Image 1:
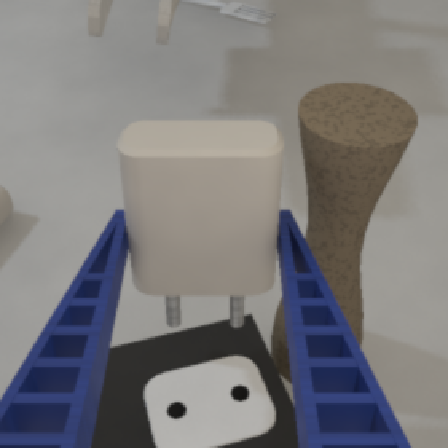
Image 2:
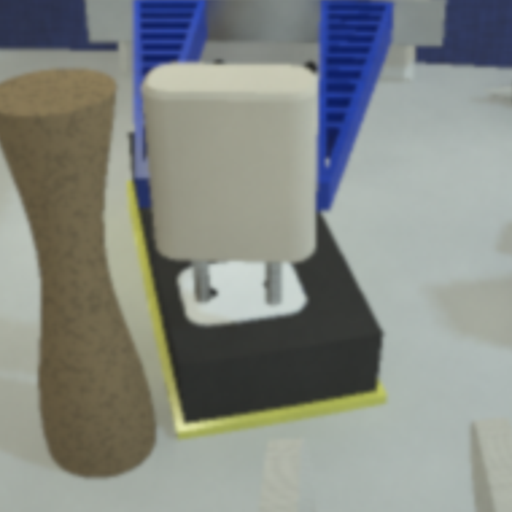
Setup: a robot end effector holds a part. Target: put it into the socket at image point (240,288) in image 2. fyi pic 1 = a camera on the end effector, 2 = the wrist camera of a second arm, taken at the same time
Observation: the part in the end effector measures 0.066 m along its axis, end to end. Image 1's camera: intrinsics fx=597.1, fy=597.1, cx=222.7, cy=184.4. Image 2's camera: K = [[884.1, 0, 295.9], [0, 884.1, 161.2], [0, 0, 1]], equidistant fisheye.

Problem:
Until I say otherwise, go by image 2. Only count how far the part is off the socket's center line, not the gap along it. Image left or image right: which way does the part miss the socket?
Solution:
Image left
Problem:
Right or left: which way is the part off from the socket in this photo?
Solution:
It's off to the left.
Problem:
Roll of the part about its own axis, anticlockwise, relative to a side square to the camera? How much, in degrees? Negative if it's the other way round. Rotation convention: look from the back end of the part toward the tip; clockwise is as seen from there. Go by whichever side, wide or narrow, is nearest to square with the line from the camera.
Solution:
-7
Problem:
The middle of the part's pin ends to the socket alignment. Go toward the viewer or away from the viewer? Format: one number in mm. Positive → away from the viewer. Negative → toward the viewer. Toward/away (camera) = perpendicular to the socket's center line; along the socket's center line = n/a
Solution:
+19.4
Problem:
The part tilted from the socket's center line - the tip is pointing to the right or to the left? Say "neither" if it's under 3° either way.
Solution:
neither
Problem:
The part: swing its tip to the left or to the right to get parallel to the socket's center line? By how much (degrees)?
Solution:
1° left
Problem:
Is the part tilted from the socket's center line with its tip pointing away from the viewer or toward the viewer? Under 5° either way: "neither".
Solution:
neither
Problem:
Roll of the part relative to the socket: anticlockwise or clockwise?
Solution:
clockwise
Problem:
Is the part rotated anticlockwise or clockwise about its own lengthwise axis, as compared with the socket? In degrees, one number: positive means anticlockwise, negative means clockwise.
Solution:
-17
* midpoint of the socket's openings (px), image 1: (208, 401)
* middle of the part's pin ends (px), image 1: (205, 323)
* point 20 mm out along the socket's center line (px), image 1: (206, 356)
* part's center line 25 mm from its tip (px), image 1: (203, 261)
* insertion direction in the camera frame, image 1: [0.02, 0.82, 0.57]
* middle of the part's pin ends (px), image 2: (238, 300)
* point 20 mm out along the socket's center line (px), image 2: (239, 232)
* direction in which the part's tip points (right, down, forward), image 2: [-0.01, 0.86, 0.52]
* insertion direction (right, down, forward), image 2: [-0.02, 0.86, 0.51]
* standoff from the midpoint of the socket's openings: 11.4 mm
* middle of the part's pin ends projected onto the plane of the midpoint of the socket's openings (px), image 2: (239, 332)
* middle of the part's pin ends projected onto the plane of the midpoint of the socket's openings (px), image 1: (206, 348)
